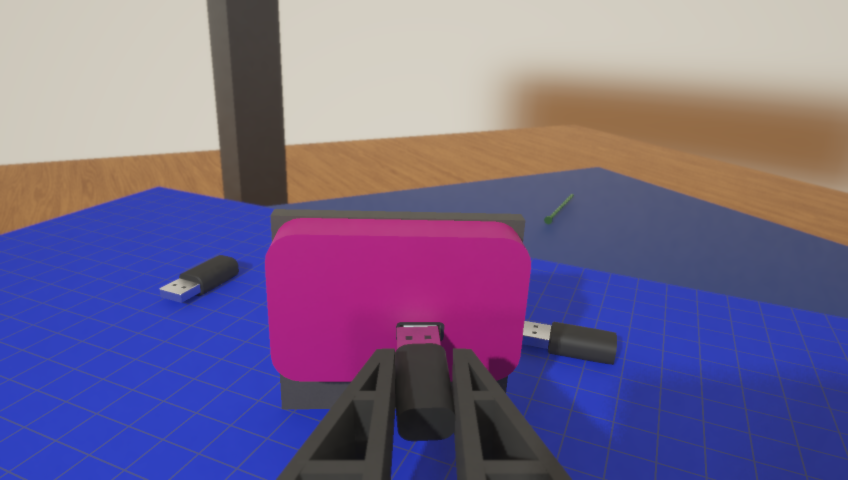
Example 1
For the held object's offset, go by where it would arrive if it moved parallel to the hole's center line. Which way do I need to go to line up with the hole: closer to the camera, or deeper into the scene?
Deeper into the scene.
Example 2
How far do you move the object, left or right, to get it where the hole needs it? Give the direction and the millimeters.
1 mm right
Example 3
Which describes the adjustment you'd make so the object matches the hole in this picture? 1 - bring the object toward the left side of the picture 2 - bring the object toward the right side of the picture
2
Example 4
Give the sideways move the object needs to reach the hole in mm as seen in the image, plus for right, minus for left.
+1 mm
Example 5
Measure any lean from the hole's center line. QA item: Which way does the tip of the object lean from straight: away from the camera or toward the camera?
The tip leans 4.2° toward the camera.
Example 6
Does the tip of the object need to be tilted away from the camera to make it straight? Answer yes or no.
yes
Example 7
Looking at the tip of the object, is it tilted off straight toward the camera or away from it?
Toward
